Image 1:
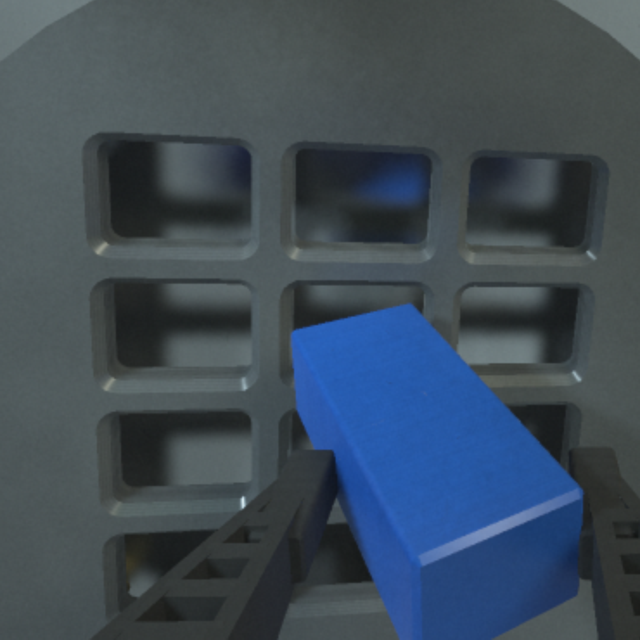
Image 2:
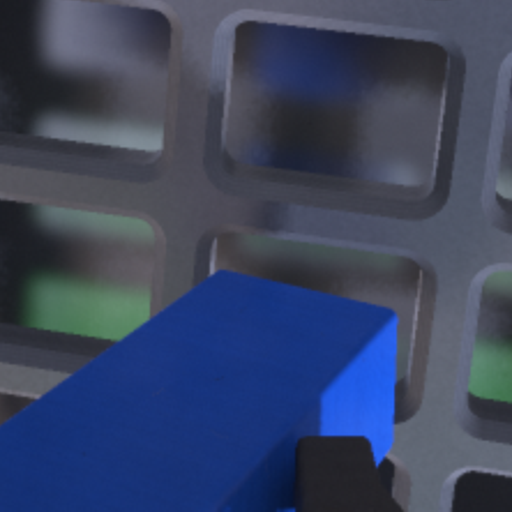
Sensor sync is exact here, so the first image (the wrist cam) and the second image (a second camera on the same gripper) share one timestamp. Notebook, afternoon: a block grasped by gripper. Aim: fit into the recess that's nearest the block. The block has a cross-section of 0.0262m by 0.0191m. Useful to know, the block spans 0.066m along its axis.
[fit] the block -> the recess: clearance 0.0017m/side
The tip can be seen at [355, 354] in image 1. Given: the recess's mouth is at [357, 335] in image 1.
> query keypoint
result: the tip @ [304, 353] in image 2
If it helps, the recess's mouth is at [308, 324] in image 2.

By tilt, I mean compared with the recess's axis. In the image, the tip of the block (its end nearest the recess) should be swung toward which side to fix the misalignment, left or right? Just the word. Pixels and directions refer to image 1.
right

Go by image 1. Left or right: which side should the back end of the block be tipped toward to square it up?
Left

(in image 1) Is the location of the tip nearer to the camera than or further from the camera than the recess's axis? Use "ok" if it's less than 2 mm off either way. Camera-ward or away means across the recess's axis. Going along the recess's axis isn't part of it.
ok

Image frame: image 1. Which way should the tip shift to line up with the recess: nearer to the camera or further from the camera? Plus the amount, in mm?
0.2 mm nearer

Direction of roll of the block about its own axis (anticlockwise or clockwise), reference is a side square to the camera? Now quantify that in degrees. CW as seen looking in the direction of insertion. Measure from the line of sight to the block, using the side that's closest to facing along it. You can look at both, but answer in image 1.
25 degrees clockwise

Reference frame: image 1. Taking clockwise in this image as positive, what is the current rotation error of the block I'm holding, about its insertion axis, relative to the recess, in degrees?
-5°

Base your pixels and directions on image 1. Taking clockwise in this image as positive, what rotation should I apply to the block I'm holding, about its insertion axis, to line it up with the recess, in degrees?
+5°

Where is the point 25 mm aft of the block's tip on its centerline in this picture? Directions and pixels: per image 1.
[397, 418]

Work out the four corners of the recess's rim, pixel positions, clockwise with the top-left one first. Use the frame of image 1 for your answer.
[289, 288], [426, 289], [421, 380], [288, 382]

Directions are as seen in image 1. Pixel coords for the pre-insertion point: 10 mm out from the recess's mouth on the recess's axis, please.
[355, 357]

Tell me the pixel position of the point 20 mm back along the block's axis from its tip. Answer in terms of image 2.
[233, 422]

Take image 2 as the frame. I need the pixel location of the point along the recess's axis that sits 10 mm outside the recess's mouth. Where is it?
[303, 361]

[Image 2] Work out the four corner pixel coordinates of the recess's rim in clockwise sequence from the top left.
[211, 234], [425, 265], [405, 414], [198, 381]

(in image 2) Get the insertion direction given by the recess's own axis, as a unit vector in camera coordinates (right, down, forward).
[0.15, -0.19, 0.97]

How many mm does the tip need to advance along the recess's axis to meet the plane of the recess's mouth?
8.4 mm

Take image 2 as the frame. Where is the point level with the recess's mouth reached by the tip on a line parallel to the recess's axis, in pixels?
[308, 323]

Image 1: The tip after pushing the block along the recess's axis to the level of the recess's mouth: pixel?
[357, 336]
